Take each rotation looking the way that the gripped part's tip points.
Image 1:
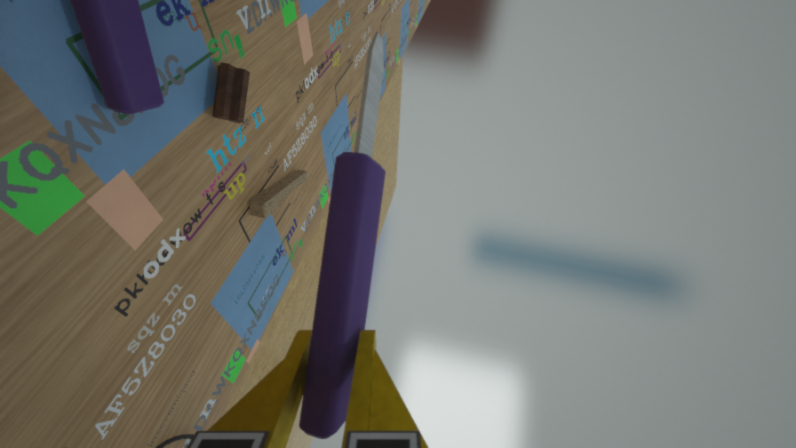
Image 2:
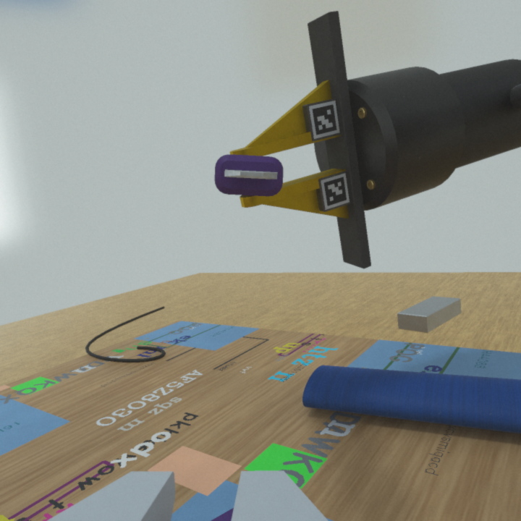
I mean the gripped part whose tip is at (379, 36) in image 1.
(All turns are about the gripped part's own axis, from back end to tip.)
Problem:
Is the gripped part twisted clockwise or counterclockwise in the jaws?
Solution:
counterclockwise

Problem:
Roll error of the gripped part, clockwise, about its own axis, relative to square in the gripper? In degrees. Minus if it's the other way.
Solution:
-14.8
